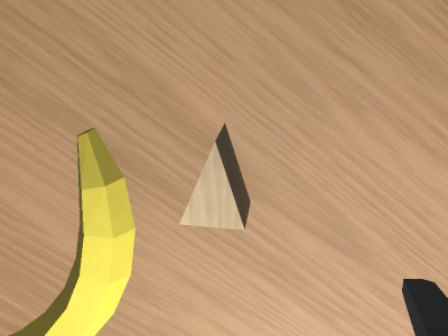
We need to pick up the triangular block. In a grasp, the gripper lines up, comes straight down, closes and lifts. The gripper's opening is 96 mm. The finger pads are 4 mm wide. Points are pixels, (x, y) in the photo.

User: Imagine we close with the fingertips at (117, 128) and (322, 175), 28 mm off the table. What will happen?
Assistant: It's held firmly, and lifts cleanly.
